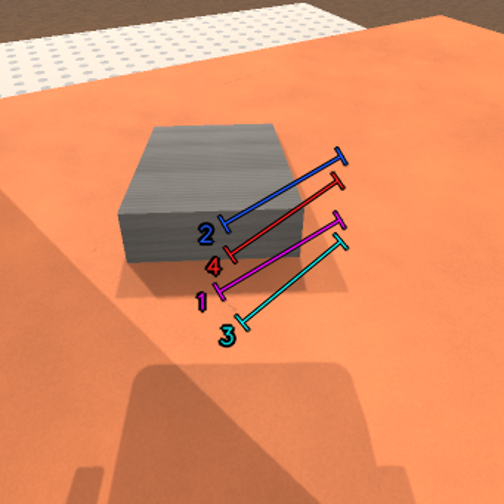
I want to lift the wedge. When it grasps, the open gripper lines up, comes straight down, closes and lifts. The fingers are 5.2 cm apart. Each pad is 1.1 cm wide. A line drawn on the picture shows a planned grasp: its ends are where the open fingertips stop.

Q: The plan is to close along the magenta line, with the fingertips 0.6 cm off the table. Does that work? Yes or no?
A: No
